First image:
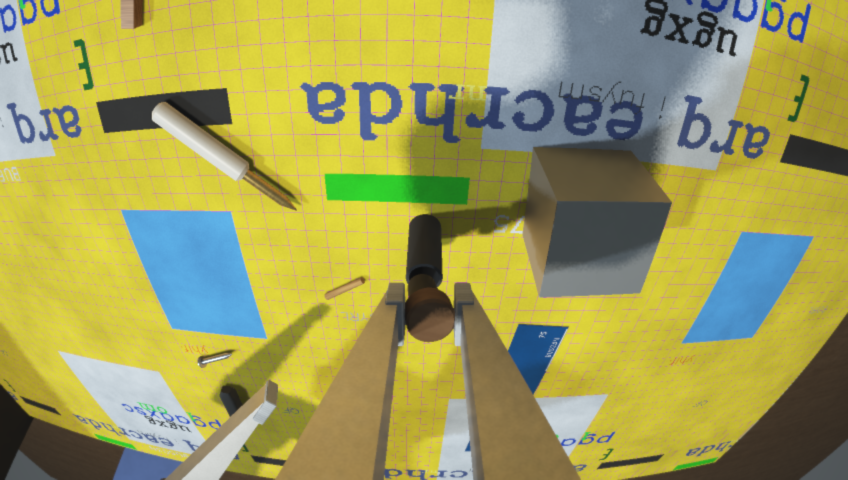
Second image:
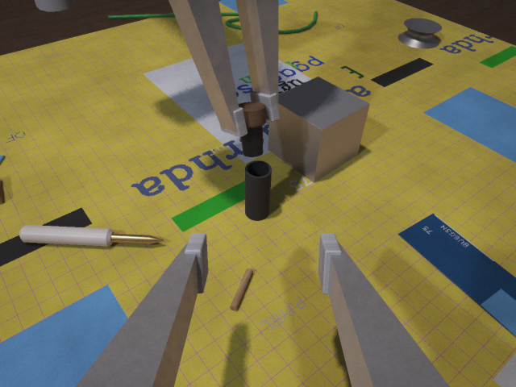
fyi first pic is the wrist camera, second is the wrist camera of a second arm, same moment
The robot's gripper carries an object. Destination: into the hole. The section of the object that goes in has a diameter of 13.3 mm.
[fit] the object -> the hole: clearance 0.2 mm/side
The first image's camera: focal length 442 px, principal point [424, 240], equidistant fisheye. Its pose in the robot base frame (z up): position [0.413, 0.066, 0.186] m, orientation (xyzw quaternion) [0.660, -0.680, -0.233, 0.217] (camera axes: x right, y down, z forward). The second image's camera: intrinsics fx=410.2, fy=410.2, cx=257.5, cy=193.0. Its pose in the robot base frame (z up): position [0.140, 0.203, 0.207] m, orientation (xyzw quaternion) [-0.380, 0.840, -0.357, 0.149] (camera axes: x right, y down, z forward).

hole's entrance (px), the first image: [424, 278]
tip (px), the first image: [421, 287]
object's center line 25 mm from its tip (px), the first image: [429, 316]
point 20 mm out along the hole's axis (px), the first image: [423, 310]
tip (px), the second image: [253, 153]
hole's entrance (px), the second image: [258, 169]
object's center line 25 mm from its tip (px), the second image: [250, 113]
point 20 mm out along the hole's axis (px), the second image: [259, 143]
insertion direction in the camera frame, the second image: [-0.02, 0.71, 0.70]
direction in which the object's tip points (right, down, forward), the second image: [0.06, 0.89, 0.44]
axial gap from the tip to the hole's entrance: 10.4 mm
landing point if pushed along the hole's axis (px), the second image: [252, 166]
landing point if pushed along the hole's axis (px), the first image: [422, 271]
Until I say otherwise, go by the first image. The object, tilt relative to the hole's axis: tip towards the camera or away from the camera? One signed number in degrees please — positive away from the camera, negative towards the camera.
17
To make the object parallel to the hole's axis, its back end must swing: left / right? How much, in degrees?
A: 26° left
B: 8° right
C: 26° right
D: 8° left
D
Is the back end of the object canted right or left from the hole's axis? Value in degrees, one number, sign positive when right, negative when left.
8
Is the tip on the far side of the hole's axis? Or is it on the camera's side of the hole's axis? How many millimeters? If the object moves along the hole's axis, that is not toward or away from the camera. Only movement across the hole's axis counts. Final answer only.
camera's side, 4.2 mm
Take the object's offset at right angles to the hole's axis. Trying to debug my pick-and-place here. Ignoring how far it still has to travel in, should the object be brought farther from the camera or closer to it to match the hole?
Farther
